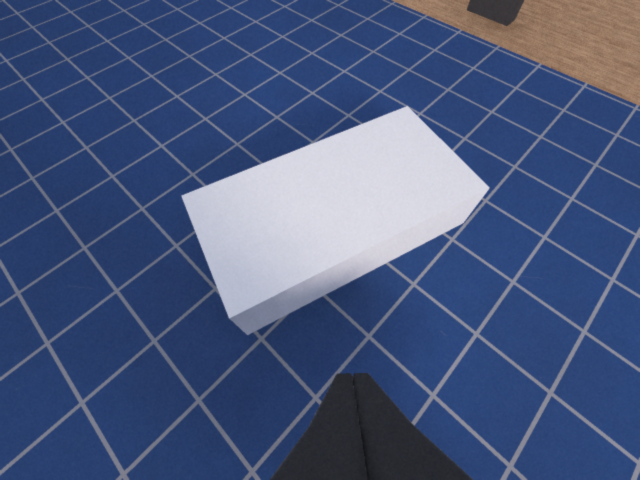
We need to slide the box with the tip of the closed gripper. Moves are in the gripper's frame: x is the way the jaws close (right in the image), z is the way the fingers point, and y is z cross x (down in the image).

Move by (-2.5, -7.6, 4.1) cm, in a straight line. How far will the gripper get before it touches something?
About 4.0 cm

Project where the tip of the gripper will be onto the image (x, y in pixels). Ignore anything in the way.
(282, 161)

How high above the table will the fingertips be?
4.6 cm
